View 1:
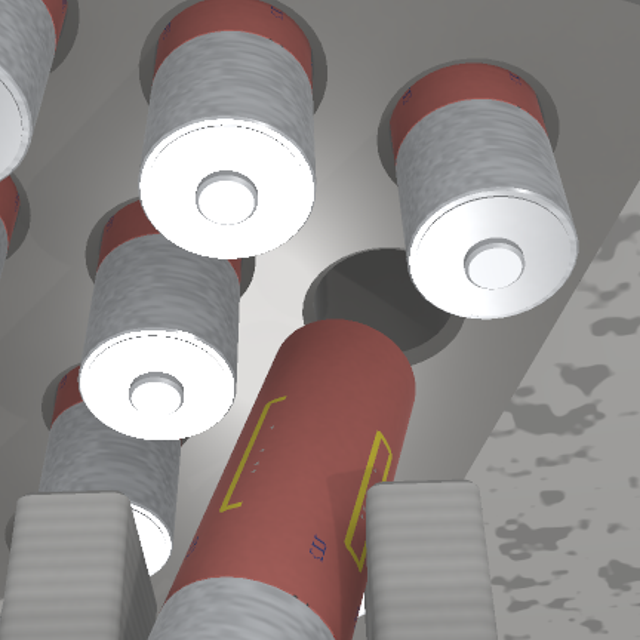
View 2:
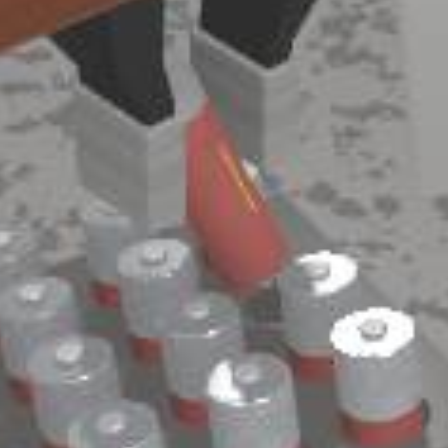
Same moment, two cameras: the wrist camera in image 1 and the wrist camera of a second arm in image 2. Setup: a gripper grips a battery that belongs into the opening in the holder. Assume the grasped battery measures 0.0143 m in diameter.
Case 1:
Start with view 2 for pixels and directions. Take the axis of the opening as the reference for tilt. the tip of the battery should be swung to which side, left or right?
left

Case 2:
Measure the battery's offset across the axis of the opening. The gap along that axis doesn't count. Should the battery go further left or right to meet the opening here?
right

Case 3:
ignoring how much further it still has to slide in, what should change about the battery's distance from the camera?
make it farther
